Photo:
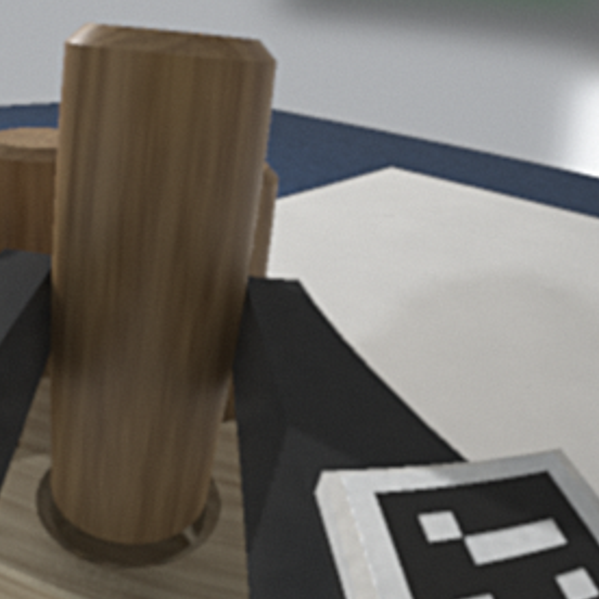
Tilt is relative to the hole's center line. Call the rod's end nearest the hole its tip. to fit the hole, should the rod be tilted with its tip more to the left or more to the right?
right
